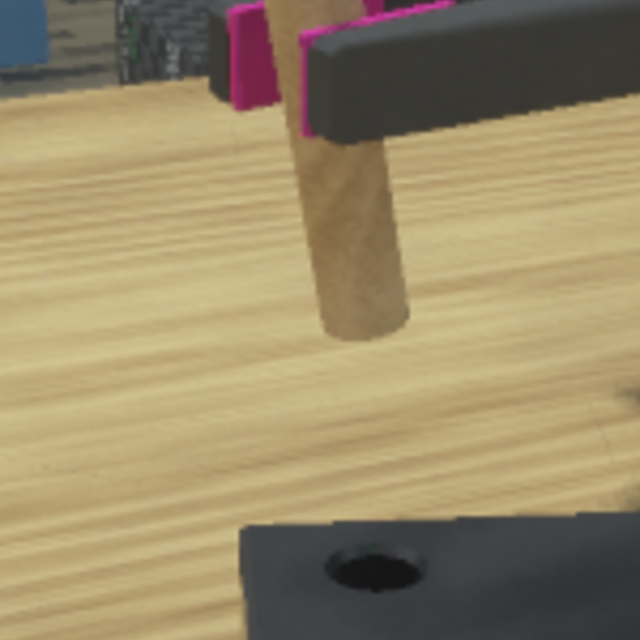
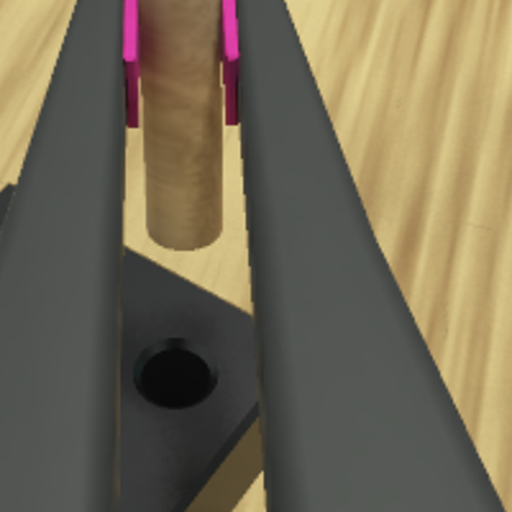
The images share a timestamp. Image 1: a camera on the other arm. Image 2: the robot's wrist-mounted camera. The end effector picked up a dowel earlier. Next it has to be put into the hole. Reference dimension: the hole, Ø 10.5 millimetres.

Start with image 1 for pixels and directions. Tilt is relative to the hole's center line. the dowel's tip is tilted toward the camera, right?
no

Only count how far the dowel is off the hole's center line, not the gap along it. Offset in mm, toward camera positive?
-1.3 mm

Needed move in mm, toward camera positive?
1.3 mm

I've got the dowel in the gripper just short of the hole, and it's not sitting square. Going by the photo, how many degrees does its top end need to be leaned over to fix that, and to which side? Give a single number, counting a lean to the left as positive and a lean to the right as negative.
-8.2°

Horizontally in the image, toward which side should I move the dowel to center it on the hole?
The right.

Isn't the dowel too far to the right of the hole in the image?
No

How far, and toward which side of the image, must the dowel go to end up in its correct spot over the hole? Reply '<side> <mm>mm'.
right 1.4mm
